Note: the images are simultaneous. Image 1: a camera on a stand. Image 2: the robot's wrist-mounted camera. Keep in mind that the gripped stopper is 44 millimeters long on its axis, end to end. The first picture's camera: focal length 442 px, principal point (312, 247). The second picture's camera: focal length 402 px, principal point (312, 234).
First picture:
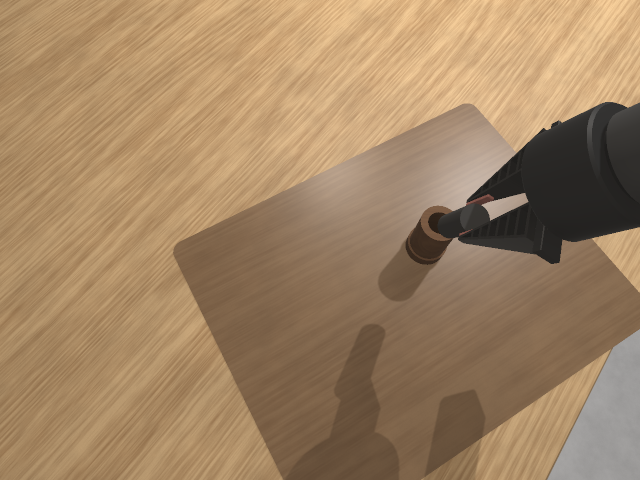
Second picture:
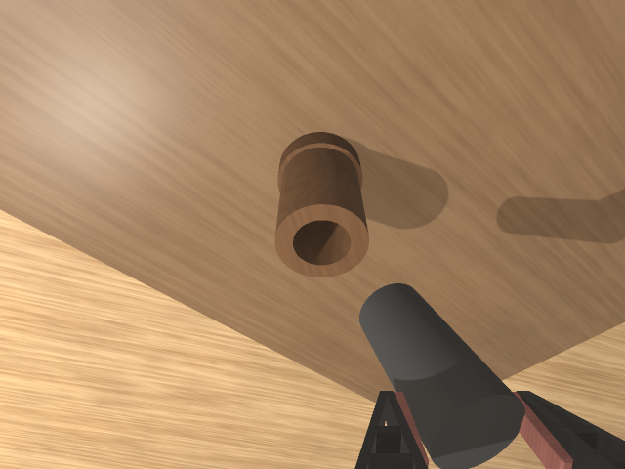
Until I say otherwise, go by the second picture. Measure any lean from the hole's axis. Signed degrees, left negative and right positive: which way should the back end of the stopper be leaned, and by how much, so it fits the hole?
-17°
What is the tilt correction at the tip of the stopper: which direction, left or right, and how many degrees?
Right, 17°
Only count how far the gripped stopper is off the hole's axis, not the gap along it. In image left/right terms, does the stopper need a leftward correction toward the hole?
Yes
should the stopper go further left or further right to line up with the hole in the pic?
further left
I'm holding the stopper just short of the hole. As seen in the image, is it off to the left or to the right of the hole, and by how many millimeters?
To the right, 20.5 mm
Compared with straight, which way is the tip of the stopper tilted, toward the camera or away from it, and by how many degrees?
Away from the camera, 9°
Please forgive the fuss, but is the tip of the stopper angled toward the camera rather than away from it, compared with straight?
No
